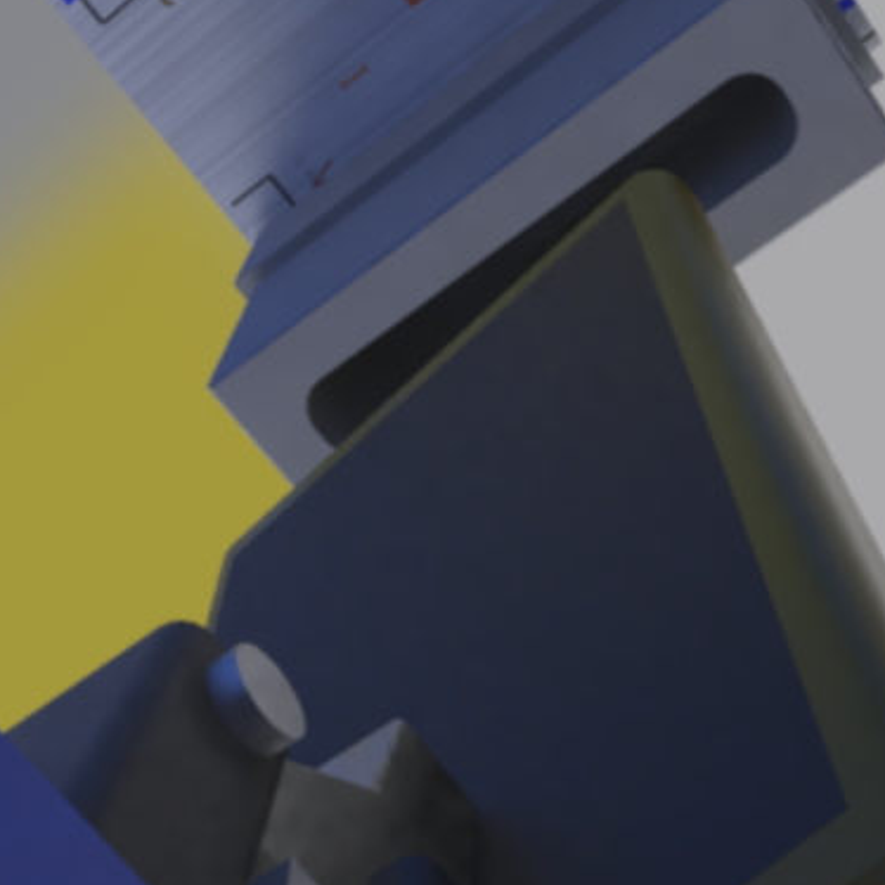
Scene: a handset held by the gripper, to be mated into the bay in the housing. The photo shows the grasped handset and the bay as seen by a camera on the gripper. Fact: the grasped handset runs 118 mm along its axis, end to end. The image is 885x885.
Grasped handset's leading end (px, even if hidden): [452, 401]
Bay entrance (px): [540, 274]
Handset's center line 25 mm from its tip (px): [453, 494]
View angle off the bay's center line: 17.7 degrees
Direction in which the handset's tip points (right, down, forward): [0.00, -0.45, 0.89]
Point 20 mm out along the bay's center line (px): [537, 337]
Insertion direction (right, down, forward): [0.06, -0.49, 0.87]
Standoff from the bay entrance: 21.7 mm
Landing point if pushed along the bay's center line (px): [464, 328]
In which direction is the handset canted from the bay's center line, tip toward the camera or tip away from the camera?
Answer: Away
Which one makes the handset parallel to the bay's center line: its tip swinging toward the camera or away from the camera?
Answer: Toward
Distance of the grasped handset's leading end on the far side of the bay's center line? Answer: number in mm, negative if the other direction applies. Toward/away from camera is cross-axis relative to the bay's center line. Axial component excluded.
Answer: 7.0
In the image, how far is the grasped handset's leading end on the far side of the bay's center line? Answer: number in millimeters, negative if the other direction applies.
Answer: 7.0
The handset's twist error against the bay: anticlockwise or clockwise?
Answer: The twist error is anticlockwise.
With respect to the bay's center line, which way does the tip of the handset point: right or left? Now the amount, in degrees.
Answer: 3.3 degrees left
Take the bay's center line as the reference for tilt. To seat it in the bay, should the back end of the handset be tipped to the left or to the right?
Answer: left
